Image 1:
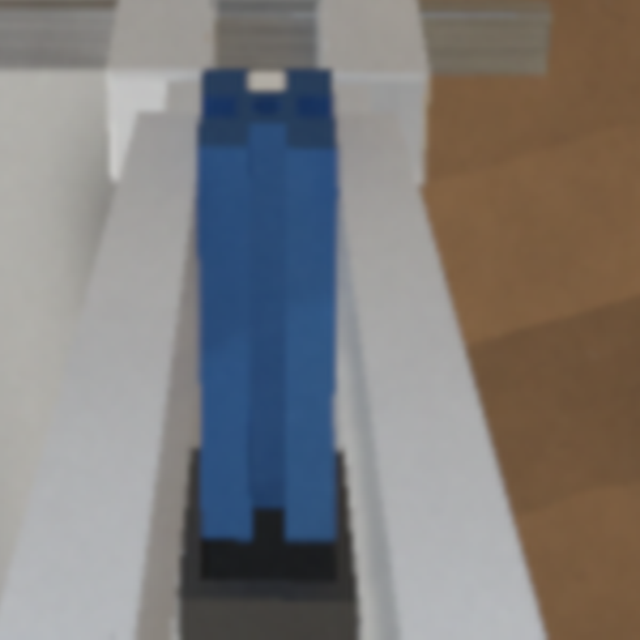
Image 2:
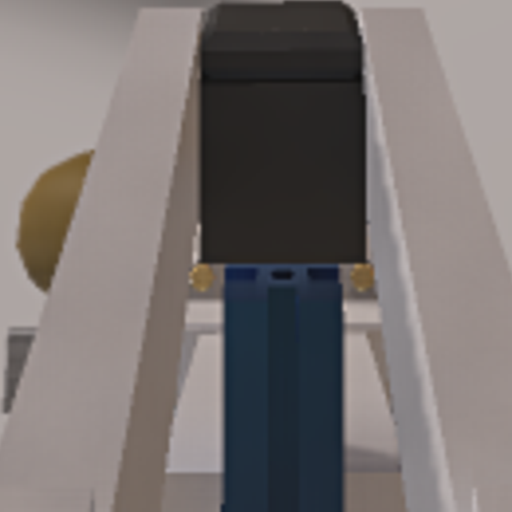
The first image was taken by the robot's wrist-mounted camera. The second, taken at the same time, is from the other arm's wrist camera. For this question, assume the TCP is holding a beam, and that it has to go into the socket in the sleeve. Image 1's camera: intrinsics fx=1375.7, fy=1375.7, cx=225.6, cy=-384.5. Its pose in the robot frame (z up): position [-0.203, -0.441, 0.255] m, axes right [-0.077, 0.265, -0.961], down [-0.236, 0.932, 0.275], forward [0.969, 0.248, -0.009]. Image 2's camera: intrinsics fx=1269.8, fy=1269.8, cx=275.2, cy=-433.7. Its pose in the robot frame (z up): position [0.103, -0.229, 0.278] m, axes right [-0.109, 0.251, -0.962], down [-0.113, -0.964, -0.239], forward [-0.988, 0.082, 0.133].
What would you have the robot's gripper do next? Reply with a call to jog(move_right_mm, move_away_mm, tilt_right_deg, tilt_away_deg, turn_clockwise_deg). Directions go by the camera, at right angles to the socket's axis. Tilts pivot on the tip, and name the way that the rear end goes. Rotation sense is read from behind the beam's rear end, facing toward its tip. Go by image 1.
jog(0.0, 0.3, 0, 0, 0)
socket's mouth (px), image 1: (268, 520)
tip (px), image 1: (268, 483)
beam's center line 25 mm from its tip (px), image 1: (267, 303)
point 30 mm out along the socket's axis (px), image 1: (267, 307)
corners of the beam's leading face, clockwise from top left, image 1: (207, 430), (328, 432), (334, 540), (202, 538)
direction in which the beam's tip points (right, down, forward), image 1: [0.01, 0.97, 0.24]
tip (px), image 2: (282, 274)
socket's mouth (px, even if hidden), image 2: (282, 229)
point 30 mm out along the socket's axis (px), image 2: (283, 478)
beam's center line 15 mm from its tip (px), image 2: (283, 398)
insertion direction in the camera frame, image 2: [0.00, -0.99, 0.11]
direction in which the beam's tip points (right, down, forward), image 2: [0.00, -0.99, 0.12]
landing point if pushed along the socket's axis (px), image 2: (282, 228)
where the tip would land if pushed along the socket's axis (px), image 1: (268, 522)

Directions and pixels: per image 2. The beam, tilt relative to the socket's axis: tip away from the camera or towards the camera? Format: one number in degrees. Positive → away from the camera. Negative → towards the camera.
0
